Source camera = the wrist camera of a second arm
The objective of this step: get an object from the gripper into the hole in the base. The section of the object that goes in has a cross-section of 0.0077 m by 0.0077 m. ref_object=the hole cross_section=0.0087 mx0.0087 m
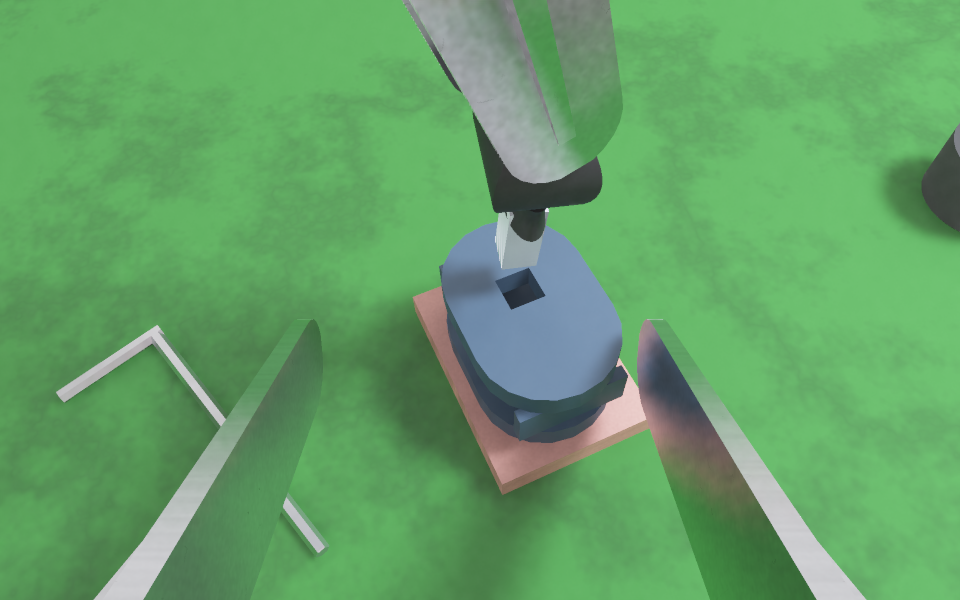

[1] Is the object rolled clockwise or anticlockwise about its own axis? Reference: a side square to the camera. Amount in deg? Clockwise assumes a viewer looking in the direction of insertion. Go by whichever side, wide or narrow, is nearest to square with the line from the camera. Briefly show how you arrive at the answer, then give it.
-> Across its lower end, its midline runs from (498, 255) to (532, 251)
Square to the camera, that would run from (498, 250) to (532, 256)
So it's rolled about 20° anticlockwise
Final answer: 20° anticlockwise
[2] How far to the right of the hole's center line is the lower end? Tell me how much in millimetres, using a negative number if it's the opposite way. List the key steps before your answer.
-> Lower end at (515, 253), hole at (520, 288)
Gap along the axis ≈ 10.3 mm
Pushed straight in, it lands at (515, 280)
Its miss has a component of 5.2 px to the left
Scale that way ≈ 4.37 px/mm
Offset = 5.2 / 4.37 = 1.2 mm
Final answer: -1.2
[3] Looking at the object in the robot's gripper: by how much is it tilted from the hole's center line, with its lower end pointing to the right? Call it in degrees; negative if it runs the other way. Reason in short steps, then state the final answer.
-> Lower end at (515, 253)
20 mm back along its center line: (525, 197)
If it were straight, that would be at (516, 192)
The difference has a component of 9.8 px to the right
At about 5.14 px/mm, that's 9.8 / 5.14 = 1.9 mm
Its top leans asin(1.9 / 20) = 5° that way, so its lower end points to the left
Final answer: -5
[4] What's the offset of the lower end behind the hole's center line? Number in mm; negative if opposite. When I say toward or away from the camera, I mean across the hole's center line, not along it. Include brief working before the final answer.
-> Lower end at (515, 253), hole at (520, 288)
Gap along the axis ≈ 10.3 mm
Pushed straight in, it lands at (515, 280)
Its miss has a component of 8.1 px away from the viewer
Scale that way ≈ 3.62 px/mm
Offset = 8.1 / 3.62 = 2.2 mm
Final answer: 2.2
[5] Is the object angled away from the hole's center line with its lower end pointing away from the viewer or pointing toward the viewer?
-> away
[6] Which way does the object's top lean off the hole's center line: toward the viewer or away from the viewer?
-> toward
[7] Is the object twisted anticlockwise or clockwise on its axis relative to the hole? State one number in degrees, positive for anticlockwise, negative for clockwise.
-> -14
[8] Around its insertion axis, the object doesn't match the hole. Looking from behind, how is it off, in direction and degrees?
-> Clockwise by 14°
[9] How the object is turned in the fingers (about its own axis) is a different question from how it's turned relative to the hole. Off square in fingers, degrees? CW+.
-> +14°
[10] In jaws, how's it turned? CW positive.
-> +14°
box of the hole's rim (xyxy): [494, 267, 545, 309]
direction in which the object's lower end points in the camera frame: [-0.06, 0.49, 0.87]
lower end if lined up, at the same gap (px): (520, 262)
